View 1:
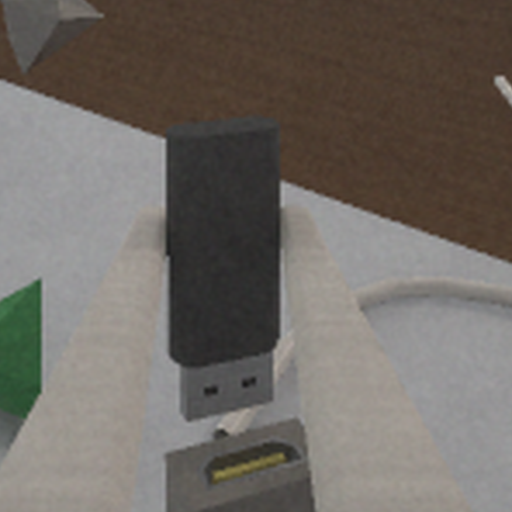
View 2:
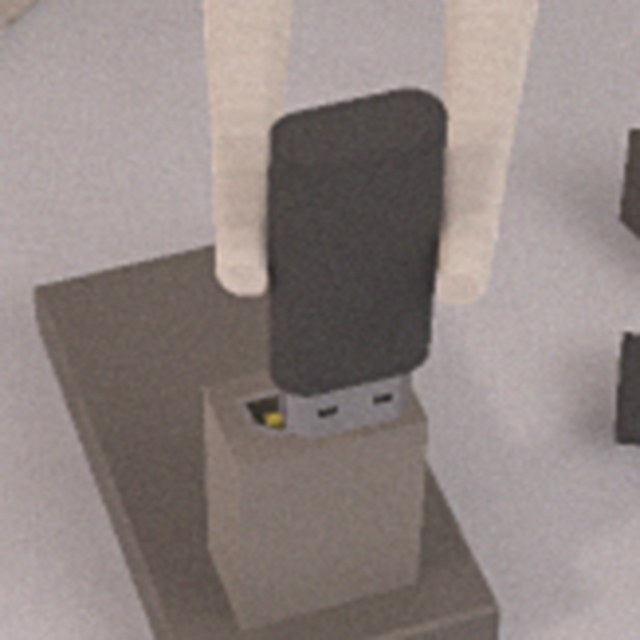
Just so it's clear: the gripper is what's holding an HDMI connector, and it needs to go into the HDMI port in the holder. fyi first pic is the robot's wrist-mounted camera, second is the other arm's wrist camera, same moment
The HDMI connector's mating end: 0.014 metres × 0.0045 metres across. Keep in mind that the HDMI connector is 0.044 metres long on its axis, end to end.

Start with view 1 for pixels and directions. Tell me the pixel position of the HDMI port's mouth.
(250, 460)
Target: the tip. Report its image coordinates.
(224, 405)
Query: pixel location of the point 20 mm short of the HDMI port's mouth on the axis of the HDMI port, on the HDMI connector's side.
(250, 335)
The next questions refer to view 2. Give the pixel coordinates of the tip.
(347, 414)
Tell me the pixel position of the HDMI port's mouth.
(315, 403)
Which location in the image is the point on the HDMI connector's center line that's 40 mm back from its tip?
(357, 154)
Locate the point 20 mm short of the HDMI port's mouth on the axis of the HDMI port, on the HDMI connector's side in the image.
(317, 278)
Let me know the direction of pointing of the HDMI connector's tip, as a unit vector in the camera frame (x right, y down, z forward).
[-0.01, 0.62, 0.78]
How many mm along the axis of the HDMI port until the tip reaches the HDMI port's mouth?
5.0 mm
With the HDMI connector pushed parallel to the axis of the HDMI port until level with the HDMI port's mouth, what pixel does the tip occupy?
(346, 444)
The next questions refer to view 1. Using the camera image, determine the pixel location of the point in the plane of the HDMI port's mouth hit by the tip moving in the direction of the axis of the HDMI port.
(224, 434)
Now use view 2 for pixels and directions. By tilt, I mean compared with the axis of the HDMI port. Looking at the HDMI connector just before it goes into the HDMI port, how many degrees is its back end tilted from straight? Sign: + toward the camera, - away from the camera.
+3°
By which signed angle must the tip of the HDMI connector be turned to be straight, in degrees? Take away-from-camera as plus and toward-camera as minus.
-3°
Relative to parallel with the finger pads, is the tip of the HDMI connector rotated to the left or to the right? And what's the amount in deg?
0 degrees
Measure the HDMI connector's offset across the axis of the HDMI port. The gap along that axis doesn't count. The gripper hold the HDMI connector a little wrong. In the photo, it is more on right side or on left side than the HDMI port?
Right side
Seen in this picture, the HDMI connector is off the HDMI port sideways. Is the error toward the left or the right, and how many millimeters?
Toward the right, 3.5 mm
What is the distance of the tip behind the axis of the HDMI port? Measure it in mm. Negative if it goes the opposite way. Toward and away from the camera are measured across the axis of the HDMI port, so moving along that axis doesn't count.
-5.9
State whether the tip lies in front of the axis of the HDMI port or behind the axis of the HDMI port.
In front
